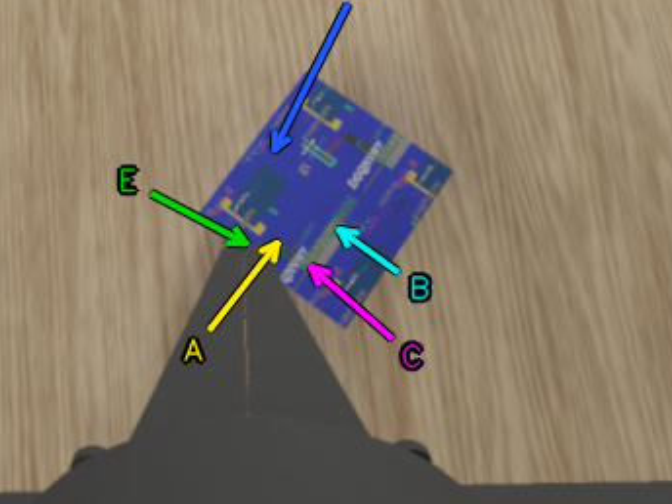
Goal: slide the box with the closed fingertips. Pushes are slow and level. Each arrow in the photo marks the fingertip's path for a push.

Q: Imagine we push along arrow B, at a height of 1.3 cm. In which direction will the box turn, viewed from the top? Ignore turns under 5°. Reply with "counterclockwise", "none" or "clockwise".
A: none
